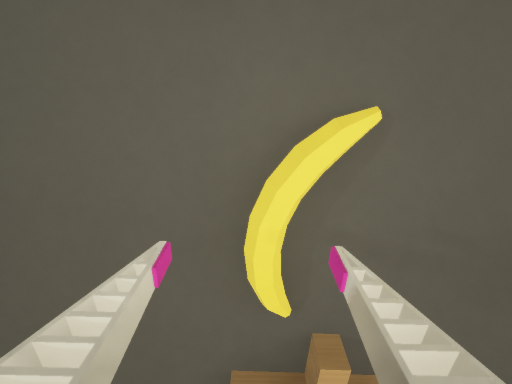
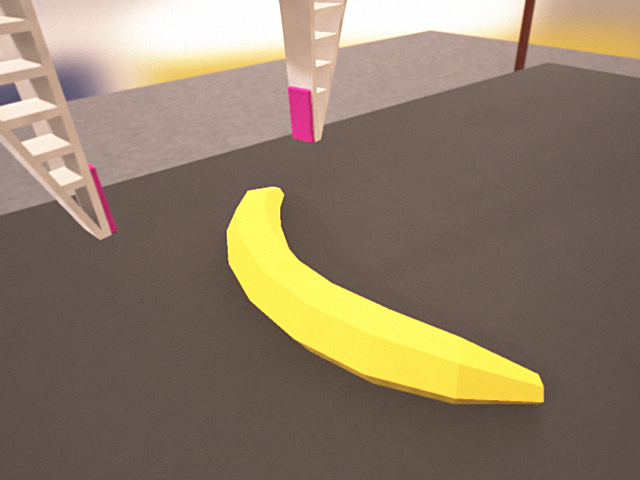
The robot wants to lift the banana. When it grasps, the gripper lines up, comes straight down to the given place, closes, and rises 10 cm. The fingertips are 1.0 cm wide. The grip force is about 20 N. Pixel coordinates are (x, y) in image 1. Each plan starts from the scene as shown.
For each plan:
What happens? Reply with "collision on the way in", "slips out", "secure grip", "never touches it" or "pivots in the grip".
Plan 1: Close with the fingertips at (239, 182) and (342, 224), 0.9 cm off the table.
secure grip
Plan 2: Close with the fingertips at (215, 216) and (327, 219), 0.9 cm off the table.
secure grip
